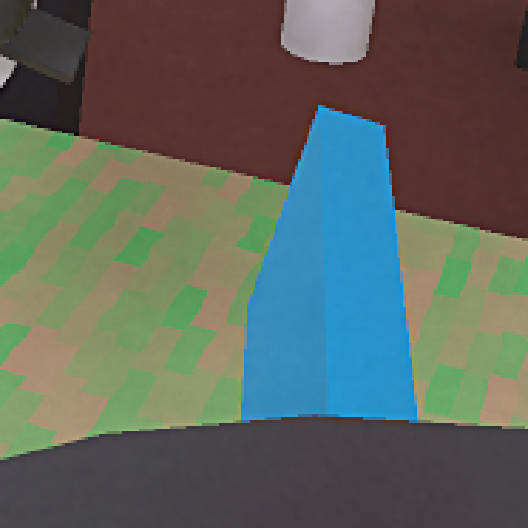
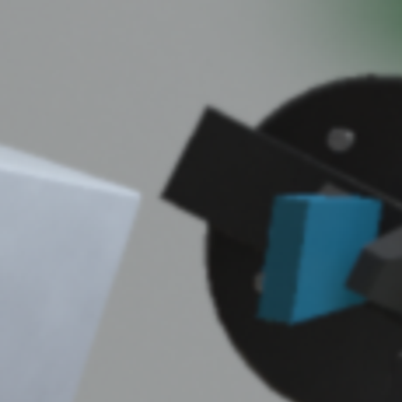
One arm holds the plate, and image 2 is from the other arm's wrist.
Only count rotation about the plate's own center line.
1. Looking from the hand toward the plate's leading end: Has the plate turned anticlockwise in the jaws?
No
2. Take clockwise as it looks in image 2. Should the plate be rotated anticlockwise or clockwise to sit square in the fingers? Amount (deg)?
19 degrees clockwise
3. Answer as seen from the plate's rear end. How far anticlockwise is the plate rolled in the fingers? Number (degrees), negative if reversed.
-19
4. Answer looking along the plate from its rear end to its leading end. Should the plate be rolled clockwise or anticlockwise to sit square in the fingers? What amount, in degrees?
19 degrees anticlockwise
